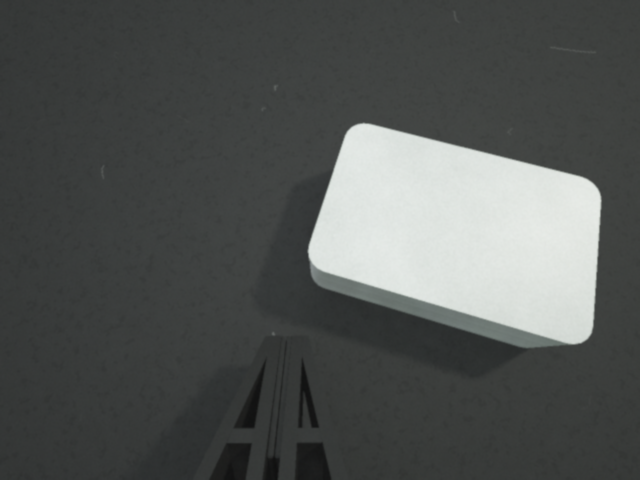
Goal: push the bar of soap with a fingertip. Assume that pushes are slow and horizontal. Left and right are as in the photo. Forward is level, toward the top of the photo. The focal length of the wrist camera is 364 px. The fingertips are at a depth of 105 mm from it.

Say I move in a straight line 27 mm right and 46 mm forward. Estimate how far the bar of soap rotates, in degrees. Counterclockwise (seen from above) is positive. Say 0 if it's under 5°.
-30

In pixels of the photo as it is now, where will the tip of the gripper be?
(372, 205)

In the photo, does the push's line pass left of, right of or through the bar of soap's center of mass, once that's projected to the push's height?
Left of it

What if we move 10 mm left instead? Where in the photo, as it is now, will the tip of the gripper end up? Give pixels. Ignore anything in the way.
(252, 350)

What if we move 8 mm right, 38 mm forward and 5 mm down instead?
(317, 234)

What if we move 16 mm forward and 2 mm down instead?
(290, 298)

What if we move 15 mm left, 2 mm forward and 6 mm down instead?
(241, 345)

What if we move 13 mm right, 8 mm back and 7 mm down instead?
(333, 380)

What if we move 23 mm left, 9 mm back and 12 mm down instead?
(216, 383)
